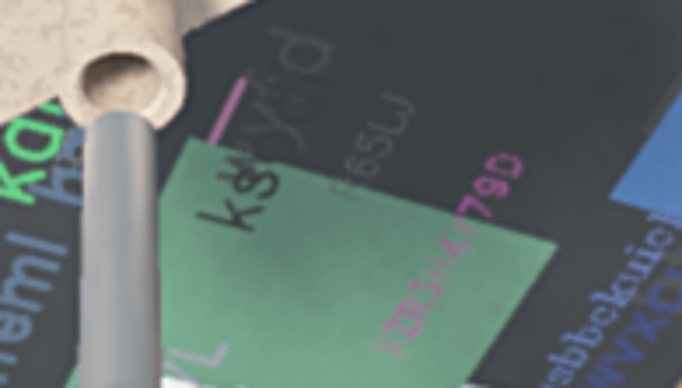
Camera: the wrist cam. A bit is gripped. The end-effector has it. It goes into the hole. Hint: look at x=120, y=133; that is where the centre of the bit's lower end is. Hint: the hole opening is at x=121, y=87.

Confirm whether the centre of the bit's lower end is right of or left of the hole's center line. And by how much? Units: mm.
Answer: 0 mm

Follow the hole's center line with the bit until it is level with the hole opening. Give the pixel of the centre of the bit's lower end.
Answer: x=121, y=89

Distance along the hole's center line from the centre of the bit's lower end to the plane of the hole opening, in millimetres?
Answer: 6 mm

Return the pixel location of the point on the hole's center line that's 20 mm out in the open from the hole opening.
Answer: x=121, y=257

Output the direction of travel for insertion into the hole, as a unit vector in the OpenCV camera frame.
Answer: [0.00, -0.63, 0.78]

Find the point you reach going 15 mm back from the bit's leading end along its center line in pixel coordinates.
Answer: x=120, y=264

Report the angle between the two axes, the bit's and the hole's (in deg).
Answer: 0
